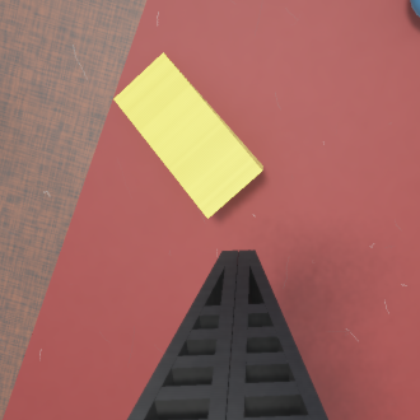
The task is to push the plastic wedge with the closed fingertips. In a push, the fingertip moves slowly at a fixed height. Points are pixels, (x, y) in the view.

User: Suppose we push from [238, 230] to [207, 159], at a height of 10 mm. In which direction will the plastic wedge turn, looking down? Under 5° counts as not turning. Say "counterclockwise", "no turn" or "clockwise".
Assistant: no turn
